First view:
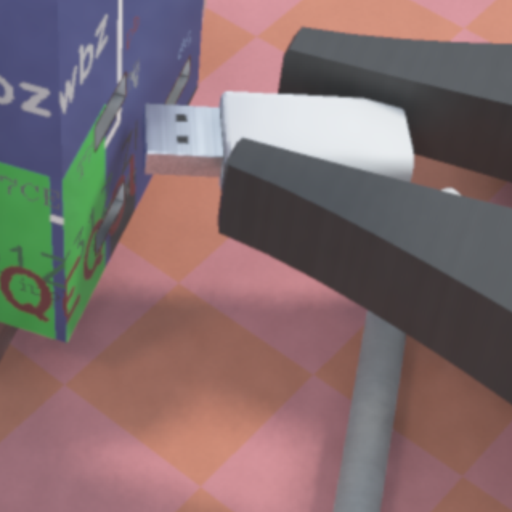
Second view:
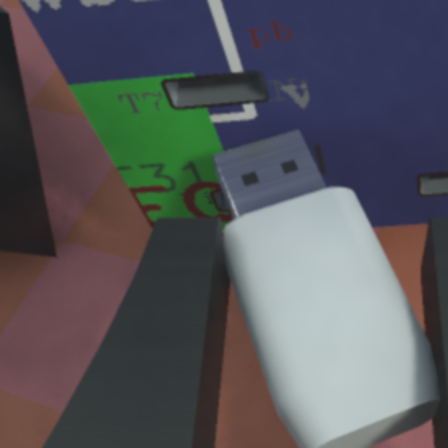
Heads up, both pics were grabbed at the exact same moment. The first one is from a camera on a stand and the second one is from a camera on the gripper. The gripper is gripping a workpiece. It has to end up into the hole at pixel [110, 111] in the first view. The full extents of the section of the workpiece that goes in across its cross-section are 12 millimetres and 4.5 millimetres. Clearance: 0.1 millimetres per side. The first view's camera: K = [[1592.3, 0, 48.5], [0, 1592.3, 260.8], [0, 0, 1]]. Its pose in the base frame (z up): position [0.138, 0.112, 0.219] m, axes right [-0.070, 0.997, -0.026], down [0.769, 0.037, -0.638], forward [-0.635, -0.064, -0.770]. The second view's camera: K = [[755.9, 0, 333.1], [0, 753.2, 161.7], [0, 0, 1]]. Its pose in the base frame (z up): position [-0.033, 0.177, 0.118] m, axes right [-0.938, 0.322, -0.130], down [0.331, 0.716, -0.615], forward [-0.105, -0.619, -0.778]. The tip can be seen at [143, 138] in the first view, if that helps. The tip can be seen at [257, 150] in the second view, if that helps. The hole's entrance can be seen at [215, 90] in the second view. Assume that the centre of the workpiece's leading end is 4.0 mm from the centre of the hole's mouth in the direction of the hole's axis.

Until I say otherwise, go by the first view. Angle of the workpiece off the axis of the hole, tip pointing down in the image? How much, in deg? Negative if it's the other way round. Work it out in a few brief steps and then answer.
Tip at [143, 138]
30 mm back along its center line: [336, 148]
If it were straight, that would be at [331, 191]
The difference has a component of 43.1 px up in the image
At about 6.6 px/mm, that's 43.1 / 6.6 = 6.5 mm
Its back end leans asin(6.5 / 30) = 13° that way, so its tip points down in the image
=> 13
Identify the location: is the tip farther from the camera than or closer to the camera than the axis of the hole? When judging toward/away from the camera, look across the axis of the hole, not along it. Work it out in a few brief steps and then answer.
The first view: tip at [143, 138], hole at [110, 111]
The second view: tip at [257, 150], hole at [215, 90]
Let g be the gap along the axis, d the offset away from the first view's camera, and s the offset downward in the first view
s ≈ 2.5 mm
In the first view it looks 6.1 mm out along the axis: 0.97 g + 0.26 d = 6.1
In the second view it looks 6.5 mm across the axis (right is positive): 0.89 d - 0.47 s = 6.5
Solving: g = 4.0 mm, d = 8.6 mm
=> Farther
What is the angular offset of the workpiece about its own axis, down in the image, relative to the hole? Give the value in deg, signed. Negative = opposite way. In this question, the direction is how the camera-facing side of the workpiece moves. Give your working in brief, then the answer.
Across its tip, its midline runs from [142, 149] to [145, 126]
Matched to the hole, that would run from [142, 148] to [145, 128]
So it's rolled about 7° up in the image
=> -7
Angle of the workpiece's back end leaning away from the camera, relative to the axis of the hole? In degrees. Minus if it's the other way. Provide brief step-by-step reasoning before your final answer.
If it were straight, the workpiece would be seen about 77° from end-on
It's seen about 94° from end-on
Its back end leans 94 - 77 = 17° farther from the camera, so its tip points closer to the camera
=> 17
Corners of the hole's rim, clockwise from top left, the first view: [125, 73], [125, 96], [95, 150], [95, 127]
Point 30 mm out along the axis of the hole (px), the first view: [303, 165]
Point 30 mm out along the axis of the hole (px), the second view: [188, 297]
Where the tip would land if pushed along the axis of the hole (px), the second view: [259, 128]
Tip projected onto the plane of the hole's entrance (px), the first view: [119, 131]
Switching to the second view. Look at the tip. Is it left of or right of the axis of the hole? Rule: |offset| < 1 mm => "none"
Right
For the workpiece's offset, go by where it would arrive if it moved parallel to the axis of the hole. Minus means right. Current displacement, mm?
-6.2 mm
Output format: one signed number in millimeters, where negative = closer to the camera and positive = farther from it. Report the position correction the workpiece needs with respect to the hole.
-6.6
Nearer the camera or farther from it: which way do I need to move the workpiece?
Nearer the camera.
